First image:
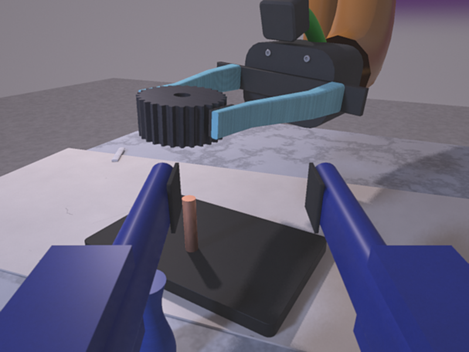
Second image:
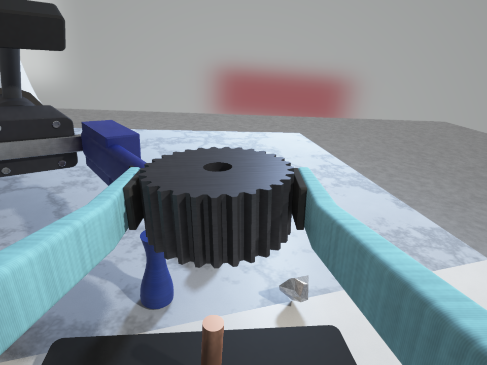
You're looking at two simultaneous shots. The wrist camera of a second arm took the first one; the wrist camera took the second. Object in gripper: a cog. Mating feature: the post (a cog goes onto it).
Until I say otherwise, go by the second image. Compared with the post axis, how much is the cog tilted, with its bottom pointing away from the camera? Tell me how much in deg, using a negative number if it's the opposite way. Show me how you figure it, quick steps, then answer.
If it were straight, the cog would be seen about 60° from end-on
It's seen about 61° from end-on
Its top leans 61 - 60 = 1° further from the camera, so its bottom points nearer to the camera
=> -1
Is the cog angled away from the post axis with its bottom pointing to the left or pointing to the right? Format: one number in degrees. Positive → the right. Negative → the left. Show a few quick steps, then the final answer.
Bottom at (219, 225)
20 mm back along its center line: (217, 171)
If it were straight, that would be at (222, 171)
The difference has a component of 4.4 px to the left
At about 3.06 px/mm, that's 4.4 / 3.06 = 1.4 mm
Its top leans asin(1.4 / 20) = 4° that way, so its bottom points to the right
=> 4
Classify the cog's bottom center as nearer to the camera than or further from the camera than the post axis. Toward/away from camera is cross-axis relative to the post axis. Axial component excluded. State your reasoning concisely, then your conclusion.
The second image: bottom at (219, 225), post at (213, 322)
The first image: bottom at (182, 132), post at (188, 198)
Let g be the gap along the axis, d the offset away from the second image's camera, and s the offset to the right in the second image
s ≈ 0.4 mm
In the second image it looks 31.4 mm out along the axis: 0.7 g + 0.71 d = 31.4
In the first image it looks 38.3 mm out along the axis: 0.89 g - 0.33 d + 0.31 s = 38.3
Solving: g = 43.4 mm, d = 1.4 mm
=> further
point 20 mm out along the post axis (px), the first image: (187, 168)
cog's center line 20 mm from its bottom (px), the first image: (182, 97)
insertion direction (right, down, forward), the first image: [0.00, 0.91, 0.41]
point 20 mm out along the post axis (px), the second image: (215, 281)
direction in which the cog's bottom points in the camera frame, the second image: [0.00, 0.93, 0.37]
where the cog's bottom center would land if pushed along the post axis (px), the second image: (214, 320)
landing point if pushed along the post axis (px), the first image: (186, 198)
